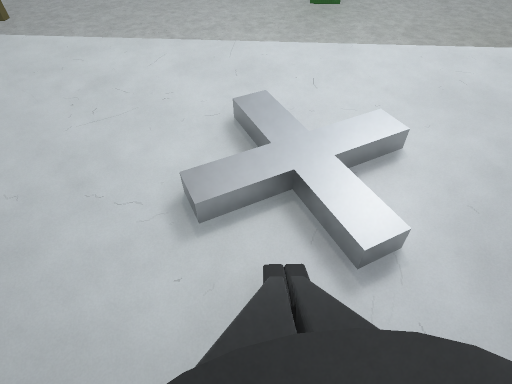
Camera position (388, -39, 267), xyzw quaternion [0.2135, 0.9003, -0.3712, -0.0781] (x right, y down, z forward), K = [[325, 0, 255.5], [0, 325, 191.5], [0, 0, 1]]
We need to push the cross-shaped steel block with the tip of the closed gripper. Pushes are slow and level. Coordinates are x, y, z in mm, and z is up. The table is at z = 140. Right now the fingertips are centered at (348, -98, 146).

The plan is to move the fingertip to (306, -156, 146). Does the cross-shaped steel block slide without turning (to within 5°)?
Yes

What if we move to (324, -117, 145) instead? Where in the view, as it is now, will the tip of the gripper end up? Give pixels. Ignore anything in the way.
(307, 225)

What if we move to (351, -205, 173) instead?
(187, 102)
